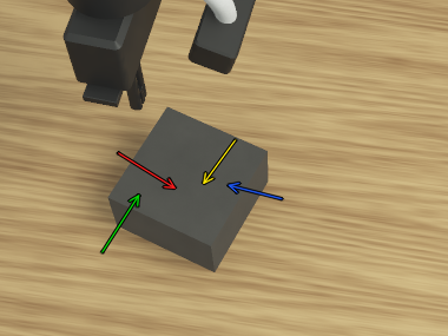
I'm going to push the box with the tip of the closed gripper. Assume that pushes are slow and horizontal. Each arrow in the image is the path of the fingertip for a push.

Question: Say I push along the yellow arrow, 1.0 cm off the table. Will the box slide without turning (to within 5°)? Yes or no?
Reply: Yes
